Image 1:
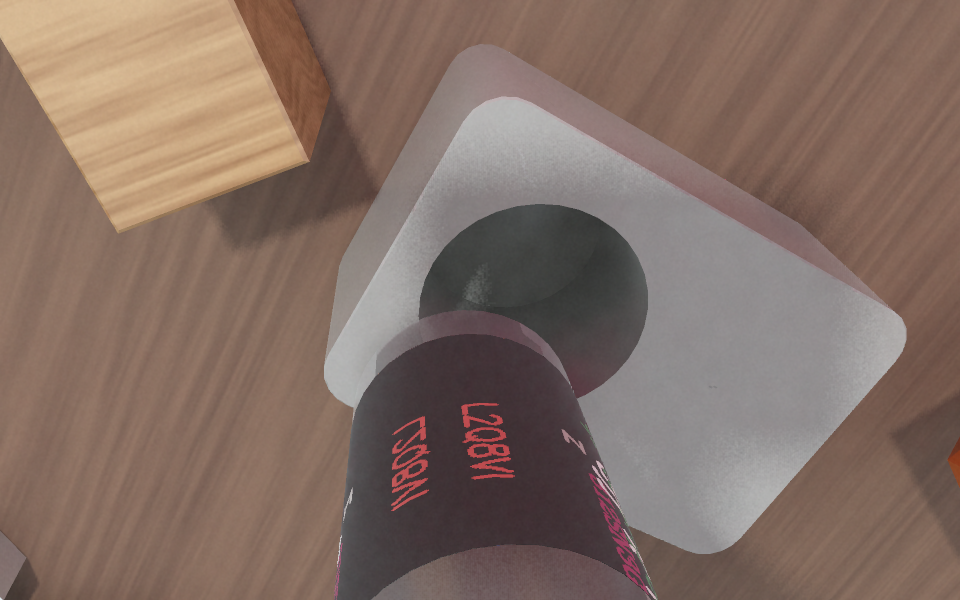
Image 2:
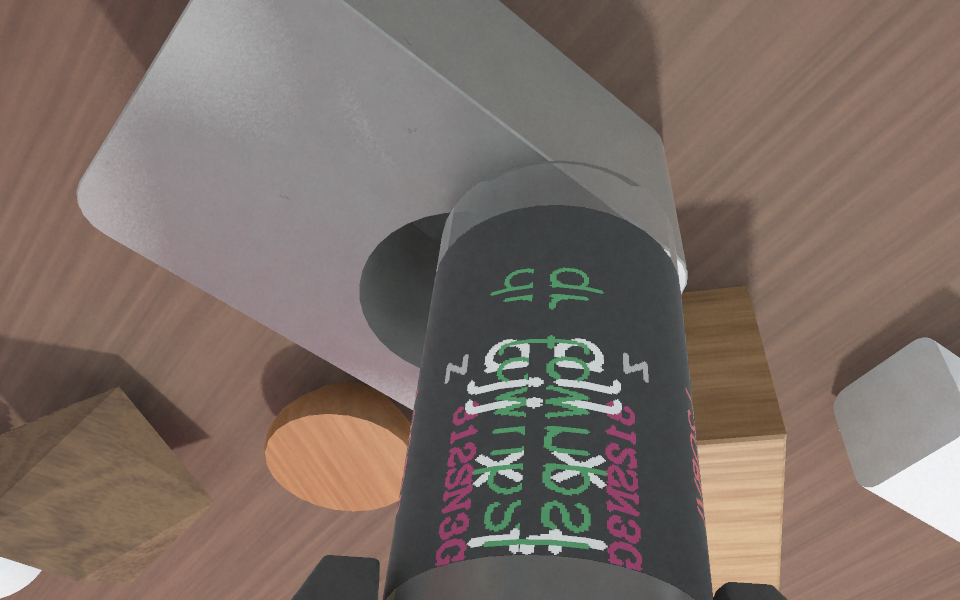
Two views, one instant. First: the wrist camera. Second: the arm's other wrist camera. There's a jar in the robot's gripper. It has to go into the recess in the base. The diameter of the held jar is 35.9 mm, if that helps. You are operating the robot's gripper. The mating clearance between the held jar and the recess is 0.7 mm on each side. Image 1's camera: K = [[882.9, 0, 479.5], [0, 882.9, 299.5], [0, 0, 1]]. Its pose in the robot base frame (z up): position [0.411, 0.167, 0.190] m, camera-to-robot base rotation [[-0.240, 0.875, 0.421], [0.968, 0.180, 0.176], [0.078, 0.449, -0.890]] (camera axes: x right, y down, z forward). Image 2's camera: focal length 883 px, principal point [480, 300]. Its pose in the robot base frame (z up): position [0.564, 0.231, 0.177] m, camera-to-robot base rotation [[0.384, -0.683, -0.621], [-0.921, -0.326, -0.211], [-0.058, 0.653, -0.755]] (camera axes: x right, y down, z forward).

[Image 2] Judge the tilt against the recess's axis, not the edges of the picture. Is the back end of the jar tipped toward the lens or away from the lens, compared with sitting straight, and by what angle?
Away from the lens, 6°
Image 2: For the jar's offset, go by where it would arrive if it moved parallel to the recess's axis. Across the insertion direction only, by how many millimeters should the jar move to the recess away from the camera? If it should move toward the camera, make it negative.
+14.3 mm
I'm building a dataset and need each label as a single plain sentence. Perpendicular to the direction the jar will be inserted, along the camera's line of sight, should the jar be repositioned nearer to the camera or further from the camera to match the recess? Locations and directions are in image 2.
It should be repositioned further from the camera.
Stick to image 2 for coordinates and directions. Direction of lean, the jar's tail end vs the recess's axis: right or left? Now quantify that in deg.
left, 1 deg
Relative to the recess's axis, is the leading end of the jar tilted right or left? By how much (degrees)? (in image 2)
right, 1 deg
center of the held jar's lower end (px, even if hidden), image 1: [463, 405]
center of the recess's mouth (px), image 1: [534, 312]
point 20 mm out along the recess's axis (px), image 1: [553, 378]
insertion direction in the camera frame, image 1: [-0.08, -0.45, 0.89]
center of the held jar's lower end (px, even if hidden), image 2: [557, 244]
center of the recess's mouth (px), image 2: [468, 302]
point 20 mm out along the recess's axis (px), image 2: [459, 388]
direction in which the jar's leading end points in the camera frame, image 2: [0.08, -0.72, 0.69]
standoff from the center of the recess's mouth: 1.7 mm
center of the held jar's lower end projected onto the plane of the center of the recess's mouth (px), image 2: [557, 238]
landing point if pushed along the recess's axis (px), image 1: [462, 399]
